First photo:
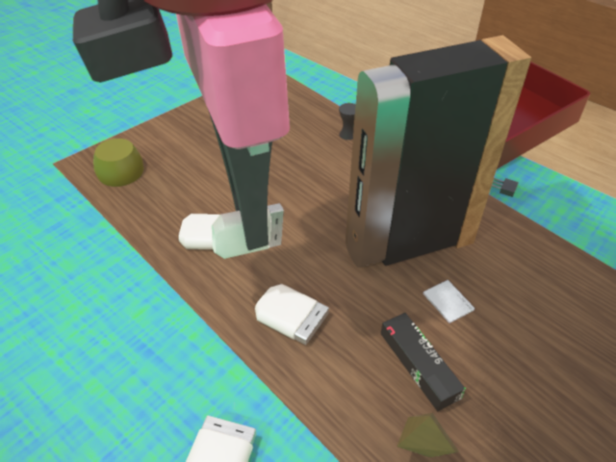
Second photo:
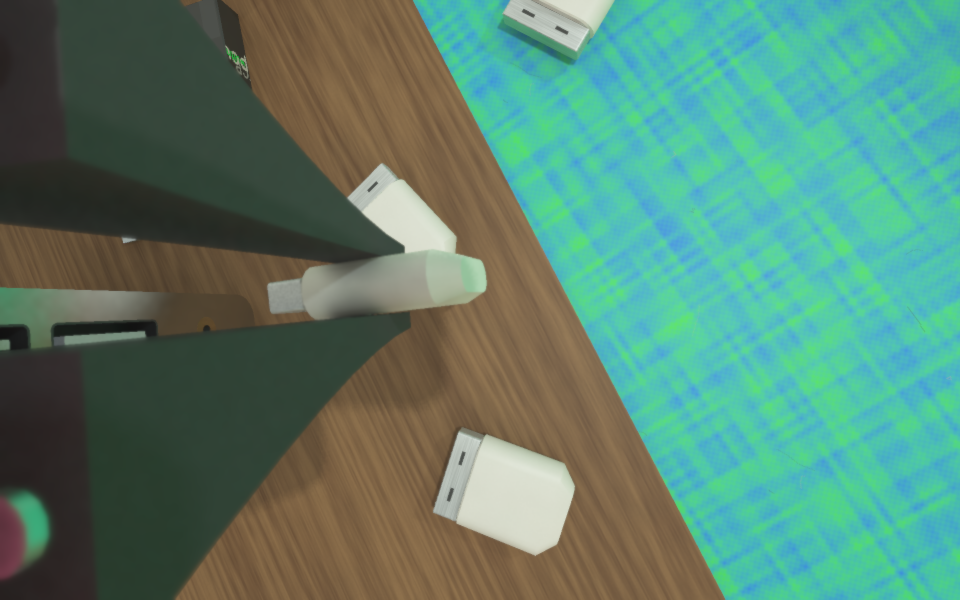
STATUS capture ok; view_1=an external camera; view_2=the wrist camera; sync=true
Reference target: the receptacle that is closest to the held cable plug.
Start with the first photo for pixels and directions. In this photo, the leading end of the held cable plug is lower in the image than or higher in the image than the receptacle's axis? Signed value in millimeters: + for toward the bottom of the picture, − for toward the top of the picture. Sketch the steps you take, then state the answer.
Leading end at (280, 224), receptacle at (358, 197)
Gap along the axis ≈ 61.4 mm
Pushed straight in, it lands at (362, 203)
Its miss has a component of 6.5 px toward the bottom of the picture
Scale that way ≈ 1.4 px/mm
Offset = 6.5 / 1.4 = 4.6 mm
Final answer: 4.6
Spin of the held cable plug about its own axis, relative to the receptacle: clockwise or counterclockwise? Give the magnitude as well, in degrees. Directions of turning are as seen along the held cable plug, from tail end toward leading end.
Counterclockwise, 1°
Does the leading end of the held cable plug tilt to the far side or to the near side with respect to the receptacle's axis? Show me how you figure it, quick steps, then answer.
If it were straight, the held cable plug would be seen about 78° from end-on
It's seen about 73° from end-on
Its tail end leans 78 - 73 = 5° to the near side, so its leading end points to the far side
Final answer: Far side
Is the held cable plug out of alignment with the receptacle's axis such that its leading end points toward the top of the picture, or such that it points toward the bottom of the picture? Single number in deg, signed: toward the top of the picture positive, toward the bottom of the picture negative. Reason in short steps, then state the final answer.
Leading end at (280, 224)
30 mm back along its center line: (238, 233)
If it were straight, that would be at (238, 235)
The difference has a component of 2.0 px toward the top of the picture
At about 1.49 px/mm, that's 2.0 / 1.49 = 1.3 mm
Its tail end leans asin(1.3 / 30) = 2° that way, so its leading end points toward the bottom of the picture
Final answer: -2
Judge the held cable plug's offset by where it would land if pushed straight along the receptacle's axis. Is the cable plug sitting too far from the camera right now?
No
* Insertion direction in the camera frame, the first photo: [0.93, -0.25, 0.25]
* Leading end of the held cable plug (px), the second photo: (307, 297)
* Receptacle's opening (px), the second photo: (110, 337)
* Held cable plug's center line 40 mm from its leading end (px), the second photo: (447, 278)
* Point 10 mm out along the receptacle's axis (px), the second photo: (141, 334)
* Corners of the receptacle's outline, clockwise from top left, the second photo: (52, 325), (155, 321), (157, 347), (54, 357)
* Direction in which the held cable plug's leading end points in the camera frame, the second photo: [-0.96, 0.12, 0.25]
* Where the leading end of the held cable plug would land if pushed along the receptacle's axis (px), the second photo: (111, 316)
